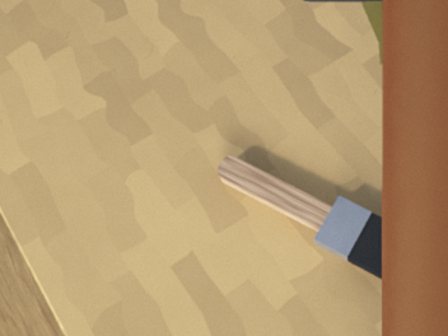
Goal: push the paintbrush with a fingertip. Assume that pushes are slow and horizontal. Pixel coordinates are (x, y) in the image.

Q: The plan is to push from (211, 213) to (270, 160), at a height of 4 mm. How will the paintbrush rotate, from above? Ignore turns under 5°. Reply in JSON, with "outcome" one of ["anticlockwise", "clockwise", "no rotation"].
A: {"outcome": "clockwise"}
